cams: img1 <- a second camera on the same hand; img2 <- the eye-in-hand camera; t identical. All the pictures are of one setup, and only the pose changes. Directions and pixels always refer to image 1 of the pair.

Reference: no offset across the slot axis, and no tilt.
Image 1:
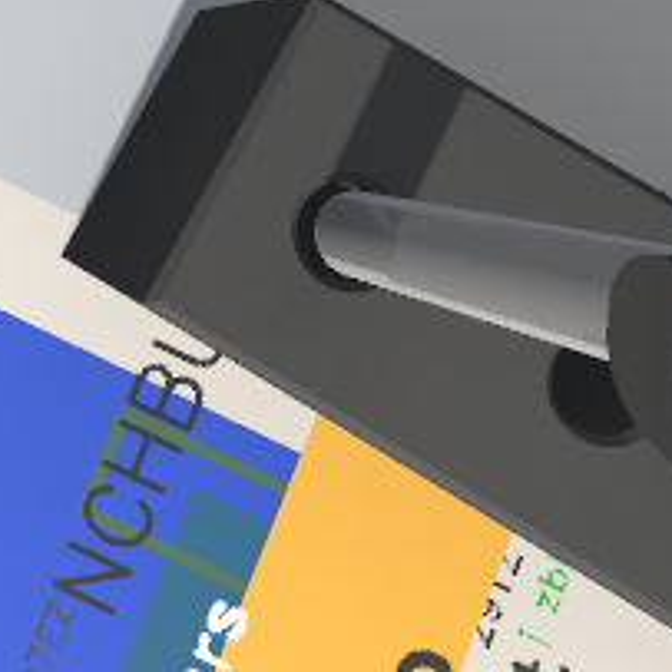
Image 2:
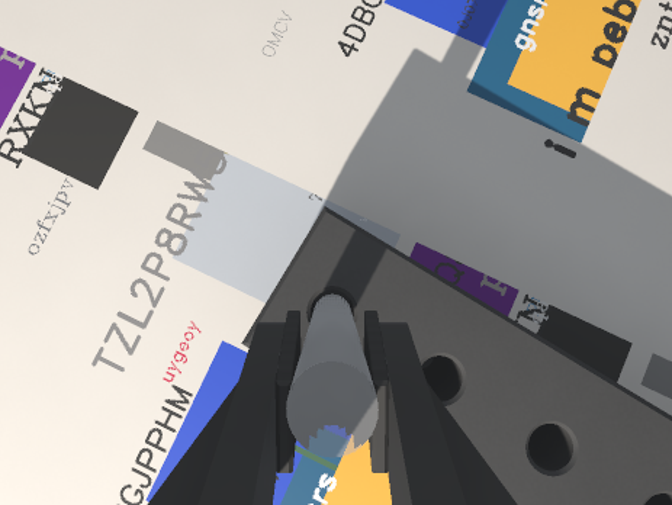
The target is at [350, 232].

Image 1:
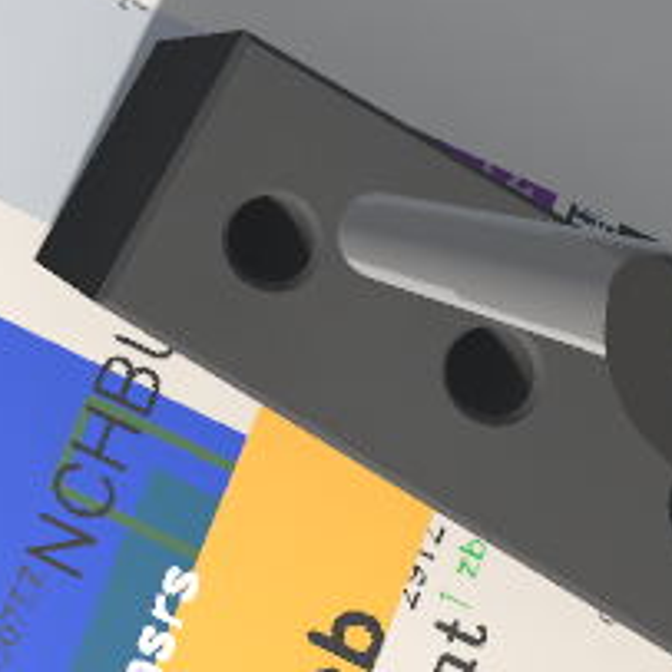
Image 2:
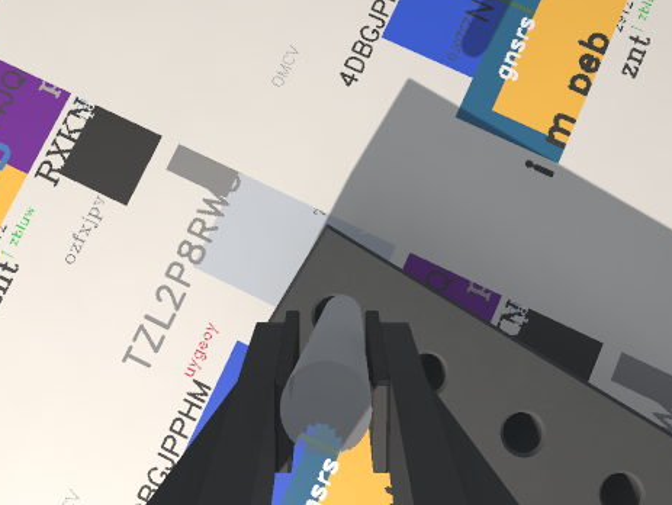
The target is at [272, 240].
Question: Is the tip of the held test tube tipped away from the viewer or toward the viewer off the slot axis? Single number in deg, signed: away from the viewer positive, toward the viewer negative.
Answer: 1
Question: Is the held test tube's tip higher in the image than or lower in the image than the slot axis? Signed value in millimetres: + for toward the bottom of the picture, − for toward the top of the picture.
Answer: -3.7

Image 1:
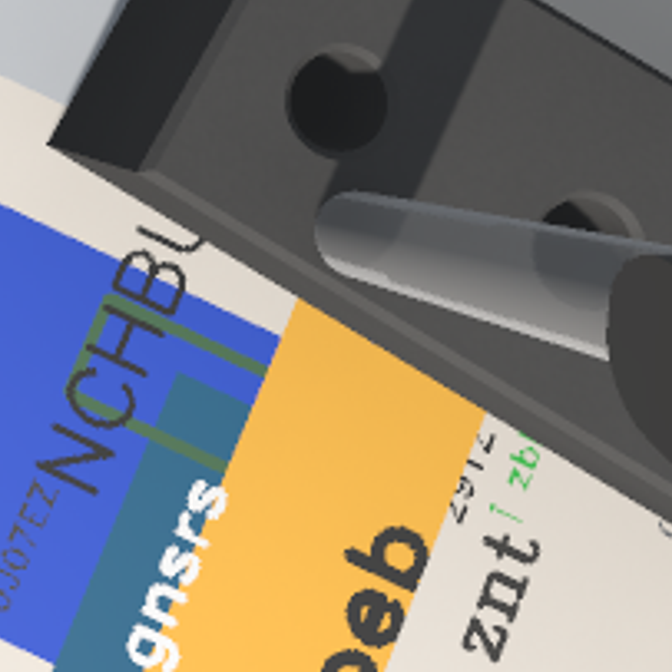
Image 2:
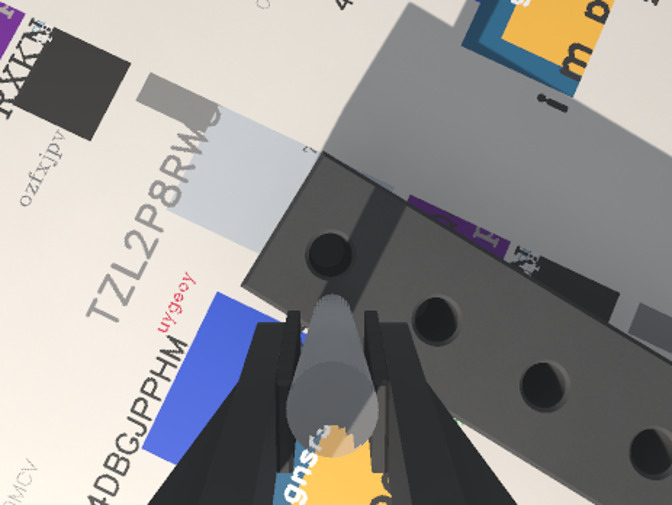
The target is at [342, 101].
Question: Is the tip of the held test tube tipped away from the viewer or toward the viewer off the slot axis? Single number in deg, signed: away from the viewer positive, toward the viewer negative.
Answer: 2
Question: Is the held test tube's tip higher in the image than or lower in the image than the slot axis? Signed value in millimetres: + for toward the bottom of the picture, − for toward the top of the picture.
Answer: 13.1

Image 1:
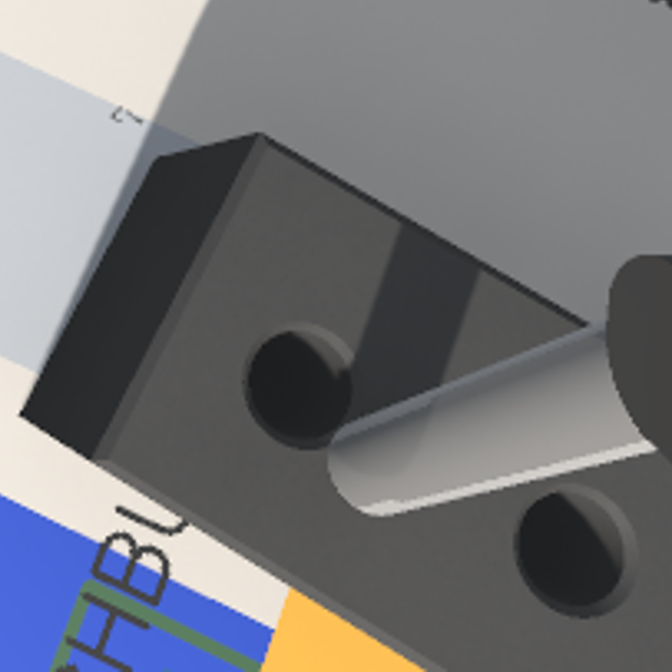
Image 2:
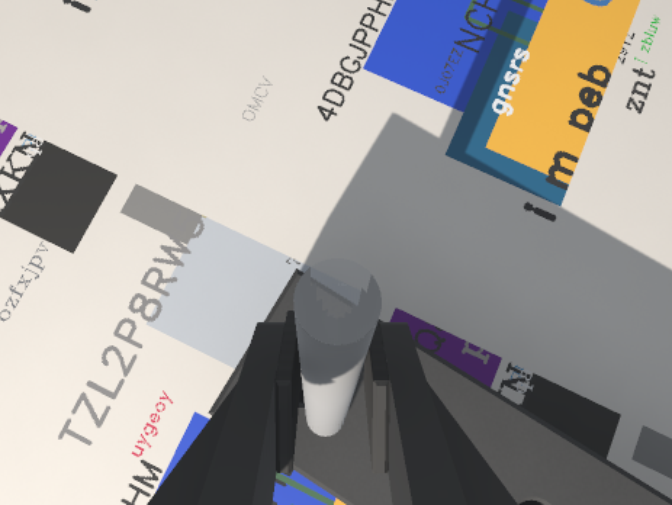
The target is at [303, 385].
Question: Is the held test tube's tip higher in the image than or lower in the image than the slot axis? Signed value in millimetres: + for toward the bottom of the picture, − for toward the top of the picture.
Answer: 5.9

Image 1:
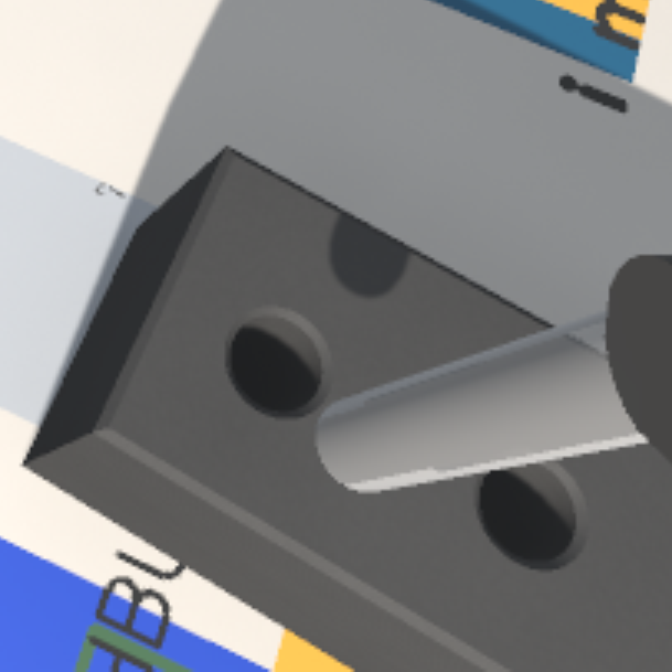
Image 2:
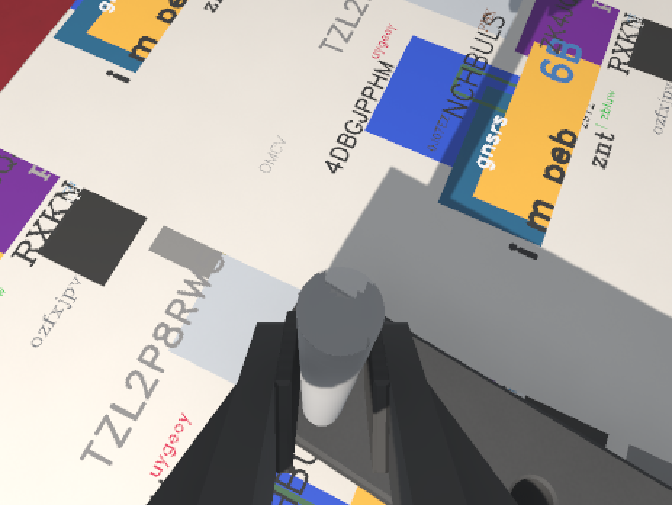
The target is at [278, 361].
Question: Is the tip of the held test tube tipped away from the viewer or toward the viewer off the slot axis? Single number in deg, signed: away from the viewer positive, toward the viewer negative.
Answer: 0
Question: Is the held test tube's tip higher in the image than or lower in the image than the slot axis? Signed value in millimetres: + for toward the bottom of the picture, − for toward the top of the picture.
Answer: 10.0
